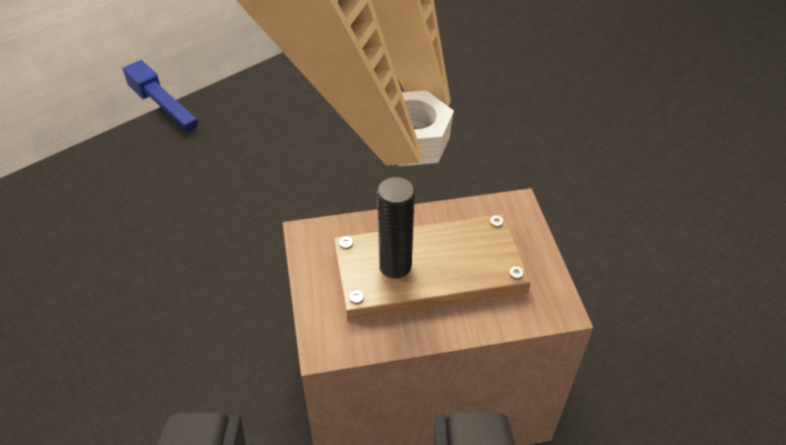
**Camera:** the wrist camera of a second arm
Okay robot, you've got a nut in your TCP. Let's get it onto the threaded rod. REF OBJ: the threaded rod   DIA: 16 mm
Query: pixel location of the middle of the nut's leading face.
(411, 141)
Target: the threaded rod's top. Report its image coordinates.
(396, 189)
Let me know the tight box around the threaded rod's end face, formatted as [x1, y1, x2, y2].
[378, 177, 413, 202]
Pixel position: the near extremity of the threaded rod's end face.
(395, 202)
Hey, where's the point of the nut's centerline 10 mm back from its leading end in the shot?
(413, 121)
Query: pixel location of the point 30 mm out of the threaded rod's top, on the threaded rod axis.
(396, 134)
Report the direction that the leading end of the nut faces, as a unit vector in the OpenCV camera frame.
[-0.06, 0.65, 0.76]
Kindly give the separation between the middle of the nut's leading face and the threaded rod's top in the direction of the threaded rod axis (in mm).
29.3 mm
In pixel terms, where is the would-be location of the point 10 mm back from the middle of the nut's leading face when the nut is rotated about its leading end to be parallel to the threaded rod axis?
(412, 121)
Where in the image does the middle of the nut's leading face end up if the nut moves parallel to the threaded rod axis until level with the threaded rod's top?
(410, 194)
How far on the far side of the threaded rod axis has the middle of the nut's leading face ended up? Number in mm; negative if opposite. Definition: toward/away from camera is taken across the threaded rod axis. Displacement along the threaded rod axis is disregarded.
-3.0
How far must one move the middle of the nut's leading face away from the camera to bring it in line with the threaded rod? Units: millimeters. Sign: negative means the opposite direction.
+3.0
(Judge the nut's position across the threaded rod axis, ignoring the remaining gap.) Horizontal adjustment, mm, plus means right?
-5.9 mm
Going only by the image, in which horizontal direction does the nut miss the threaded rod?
Rightward
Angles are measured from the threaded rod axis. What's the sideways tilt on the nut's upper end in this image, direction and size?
Right, 3°
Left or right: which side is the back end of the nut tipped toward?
Right
